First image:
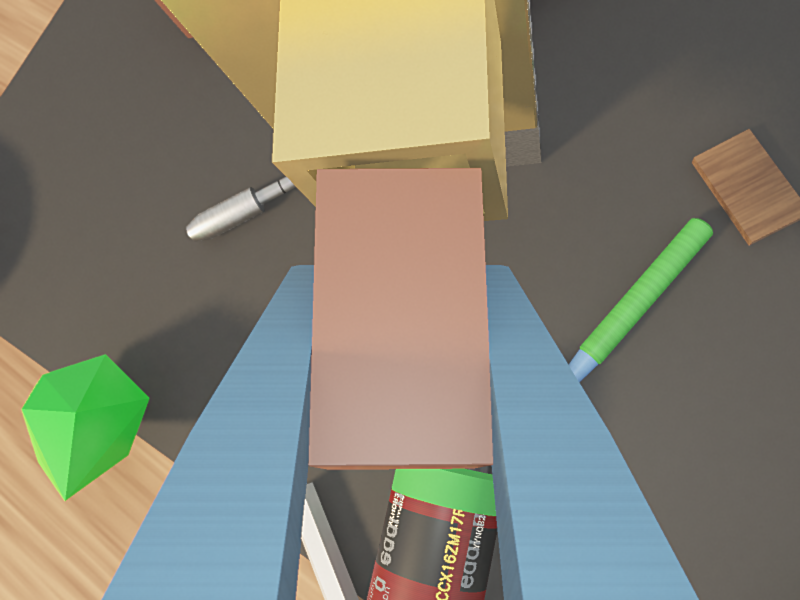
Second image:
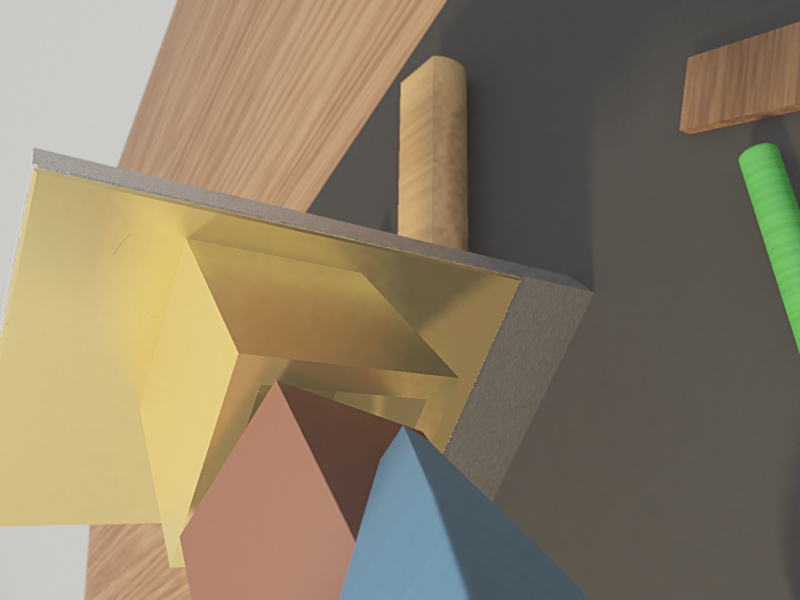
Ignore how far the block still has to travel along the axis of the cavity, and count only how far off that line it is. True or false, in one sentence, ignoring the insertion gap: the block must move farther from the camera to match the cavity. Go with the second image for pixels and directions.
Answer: True, it must move farther from the camera.

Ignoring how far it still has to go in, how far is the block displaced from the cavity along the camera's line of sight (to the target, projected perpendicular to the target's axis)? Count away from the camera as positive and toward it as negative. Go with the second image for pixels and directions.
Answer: -2.8 mm

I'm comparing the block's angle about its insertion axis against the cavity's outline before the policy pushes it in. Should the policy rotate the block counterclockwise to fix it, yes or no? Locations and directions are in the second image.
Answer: Yes.

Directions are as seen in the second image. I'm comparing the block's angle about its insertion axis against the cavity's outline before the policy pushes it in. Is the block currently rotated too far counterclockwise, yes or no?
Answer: No.

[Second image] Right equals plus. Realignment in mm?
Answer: 3.3 mm
